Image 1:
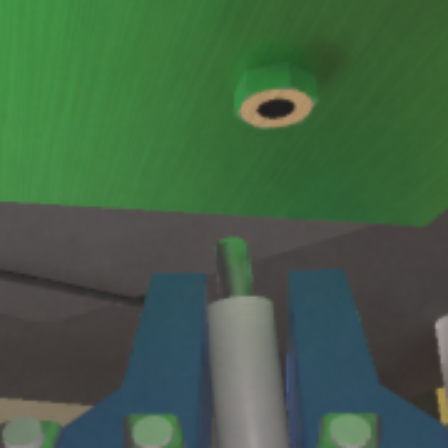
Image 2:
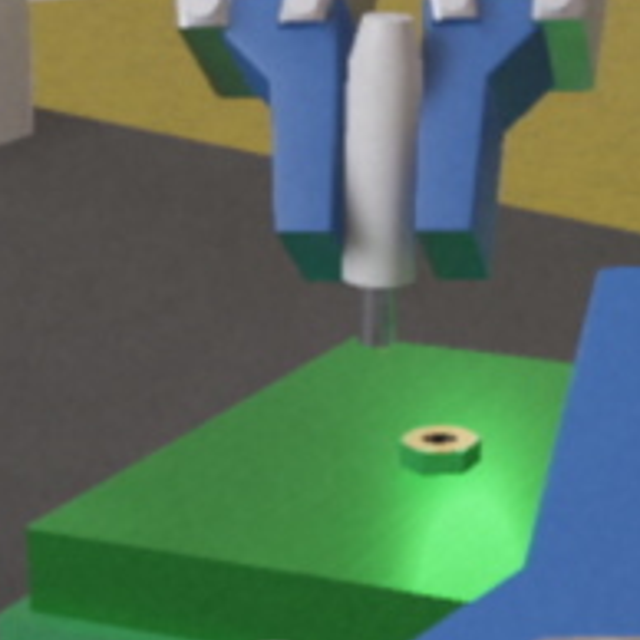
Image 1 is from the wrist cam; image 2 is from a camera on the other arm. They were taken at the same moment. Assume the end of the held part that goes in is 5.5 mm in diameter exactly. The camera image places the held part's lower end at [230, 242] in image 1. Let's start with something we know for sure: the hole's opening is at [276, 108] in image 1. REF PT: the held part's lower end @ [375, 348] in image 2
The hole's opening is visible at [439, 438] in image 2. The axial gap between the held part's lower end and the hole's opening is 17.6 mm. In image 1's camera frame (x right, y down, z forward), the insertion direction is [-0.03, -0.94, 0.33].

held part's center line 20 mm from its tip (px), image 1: [244, 364]
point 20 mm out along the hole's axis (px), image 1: [286, 228]
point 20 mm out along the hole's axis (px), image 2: [438, 316]
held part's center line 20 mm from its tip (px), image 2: [380, 218]
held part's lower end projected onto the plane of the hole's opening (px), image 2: [377, 458]
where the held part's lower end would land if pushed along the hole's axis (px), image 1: [224, 144]

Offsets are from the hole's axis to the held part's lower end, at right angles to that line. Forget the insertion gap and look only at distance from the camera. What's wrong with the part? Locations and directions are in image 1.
Too far from the camera.

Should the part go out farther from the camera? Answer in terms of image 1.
No

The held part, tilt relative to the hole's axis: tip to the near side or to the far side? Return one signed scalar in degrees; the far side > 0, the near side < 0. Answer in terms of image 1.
0

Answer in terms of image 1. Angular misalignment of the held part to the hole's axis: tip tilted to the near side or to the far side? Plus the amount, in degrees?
0 degrees

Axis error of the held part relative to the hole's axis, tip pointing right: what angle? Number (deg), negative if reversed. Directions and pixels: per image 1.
-3

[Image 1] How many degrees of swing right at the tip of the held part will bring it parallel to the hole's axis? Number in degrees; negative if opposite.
3
